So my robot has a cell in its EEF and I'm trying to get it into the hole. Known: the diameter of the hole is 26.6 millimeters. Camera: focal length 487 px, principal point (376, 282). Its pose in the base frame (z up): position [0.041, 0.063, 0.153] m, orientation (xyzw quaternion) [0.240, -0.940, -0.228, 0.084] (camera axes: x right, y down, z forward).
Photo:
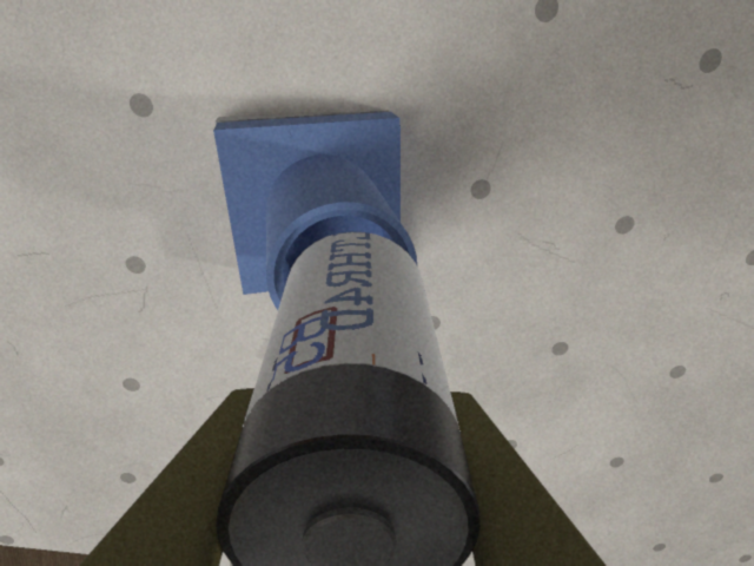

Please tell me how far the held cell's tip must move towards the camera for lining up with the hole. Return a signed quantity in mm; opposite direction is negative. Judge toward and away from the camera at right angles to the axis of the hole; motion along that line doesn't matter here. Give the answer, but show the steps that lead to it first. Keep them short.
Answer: Tip at (355, 295), hole at (344, 275)
Gap along the axis ≈ 16.0 mm
Pushed straight in, it lands at (343, 260)
Its miss has a component of 14.8 px nearer to the camera
Scale that way ≈ 4.06 px/mm
Offset = 14.8 / 4.06 = 3.6 mm
=> -3.6
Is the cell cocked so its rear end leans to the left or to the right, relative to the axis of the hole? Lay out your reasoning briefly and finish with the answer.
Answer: Tip at (355, 295)
50 mm back along its center line: (349, 536)
If it were straight, that would be at (435, 532)
The difference has a component of 82.2 px to the left
At about 10.1 px/mm, that's 82.2 / 10.1 = 8.1 mm
Its rear end leans asin(8.1 / 50) = 9° that way, so its tip points to the right
=> left
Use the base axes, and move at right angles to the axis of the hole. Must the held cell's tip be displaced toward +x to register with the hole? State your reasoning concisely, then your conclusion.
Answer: Move to the right ≈ -0.9 mm, along [-0.71, -0.69, -0.15]
Move further from the camera ≈ 3.6 mm, along [-0.69, 0.72, -0.03]
x: -0.9 × -0.71 + 3.6 × -0.69 = -1.8 mm
=> no
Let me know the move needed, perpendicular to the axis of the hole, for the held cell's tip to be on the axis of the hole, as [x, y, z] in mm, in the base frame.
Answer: [-1.8, 3.3, 0.0]
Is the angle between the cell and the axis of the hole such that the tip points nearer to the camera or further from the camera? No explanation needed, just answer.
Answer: further
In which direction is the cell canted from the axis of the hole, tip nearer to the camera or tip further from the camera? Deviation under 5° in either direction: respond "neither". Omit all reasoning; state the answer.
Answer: neither
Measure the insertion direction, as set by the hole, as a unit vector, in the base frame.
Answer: [0.13, 0.08, -0.99]
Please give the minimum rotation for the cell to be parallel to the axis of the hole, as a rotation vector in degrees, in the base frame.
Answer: [4, -9, 0]
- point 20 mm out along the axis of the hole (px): (359, 323)
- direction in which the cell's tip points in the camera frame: [-0.03, -0.45, 0.89]
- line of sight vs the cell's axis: 28°
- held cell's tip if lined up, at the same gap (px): (355, 312)
